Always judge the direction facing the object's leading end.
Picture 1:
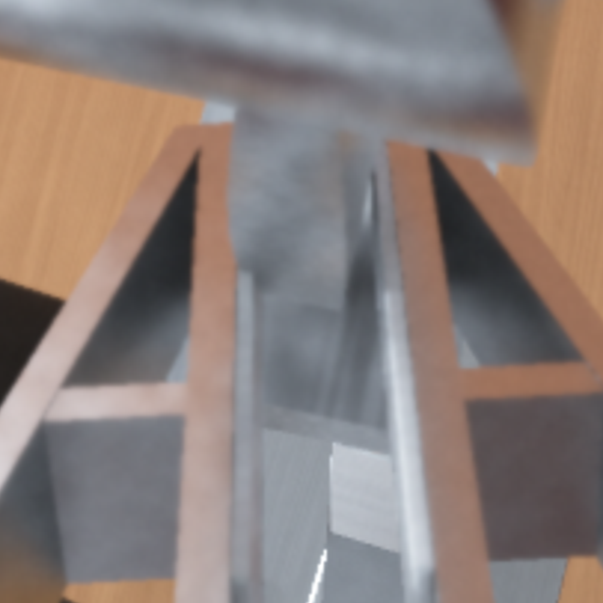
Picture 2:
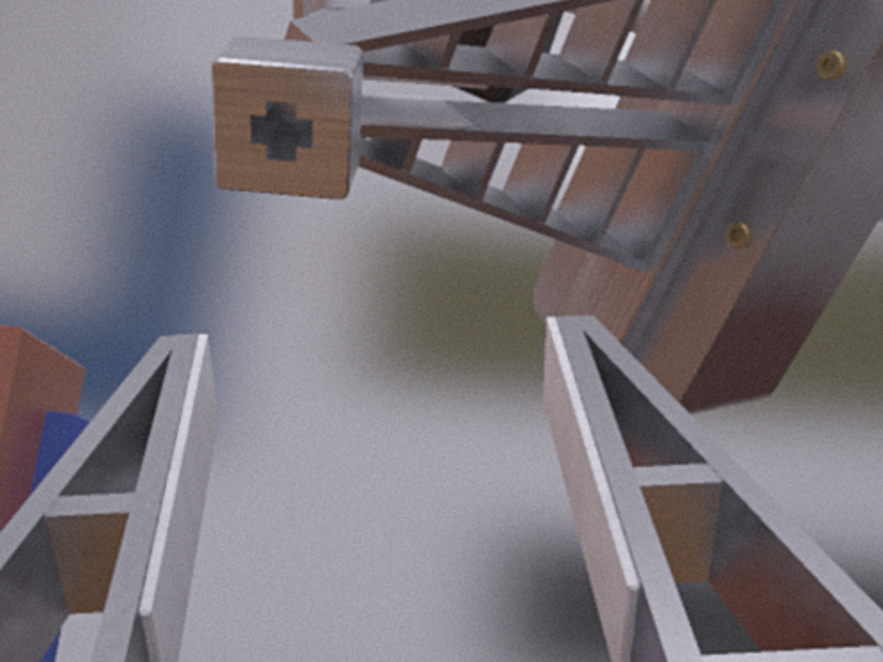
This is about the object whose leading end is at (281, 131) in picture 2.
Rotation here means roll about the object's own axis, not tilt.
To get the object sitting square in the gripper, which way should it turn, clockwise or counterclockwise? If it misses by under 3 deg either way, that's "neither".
clockwise
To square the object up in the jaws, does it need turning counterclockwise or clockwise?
clockwise
